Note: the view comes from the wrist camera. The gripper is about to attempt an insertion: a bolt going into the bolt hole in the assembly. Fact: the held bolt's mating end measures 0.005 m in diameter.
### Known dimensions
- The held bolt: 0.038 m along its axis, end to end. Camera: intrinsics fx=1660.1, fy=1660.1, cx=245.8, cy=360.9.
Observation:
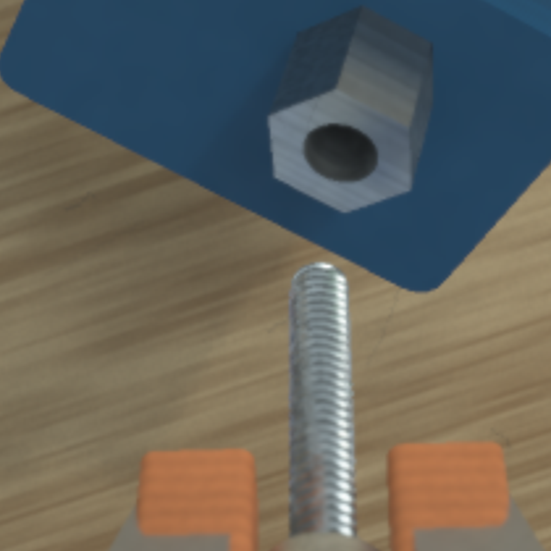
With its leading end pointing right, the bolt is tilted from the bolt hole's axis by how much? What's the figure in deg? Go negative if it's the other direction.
-10
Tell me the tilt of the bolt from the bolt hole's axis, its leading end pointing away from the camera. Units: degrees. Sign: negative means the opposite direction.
+12
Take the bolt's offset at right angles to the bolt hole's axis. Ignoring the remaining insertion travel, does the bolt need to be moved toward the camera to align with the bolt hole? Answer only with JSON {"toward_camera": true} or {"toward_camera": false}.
{"toward_camera": true}
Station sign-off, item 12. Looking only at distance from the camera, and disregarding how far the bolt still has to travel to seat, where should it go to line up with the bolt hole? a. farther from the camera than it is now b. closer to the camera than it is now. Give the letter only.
b
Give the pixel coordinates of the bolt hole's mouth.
[340, 153]
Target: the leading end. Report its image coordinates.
[319, 284]
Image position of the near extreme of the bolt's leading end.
[325, 261]
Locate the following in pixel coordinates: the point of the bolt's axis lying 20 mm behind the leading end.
[321, 442]
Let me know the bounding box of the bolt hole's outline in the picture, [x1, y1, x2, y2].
[302, 123, 378, 182]
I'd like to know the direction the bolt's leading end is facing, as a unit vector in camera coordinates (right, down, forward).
[0.02, -0.63, 0.78]
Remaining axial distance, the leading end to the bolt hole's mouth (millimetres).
9.1 mm
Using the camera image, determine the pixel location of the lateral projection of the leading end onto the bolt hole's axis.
[318, 226]
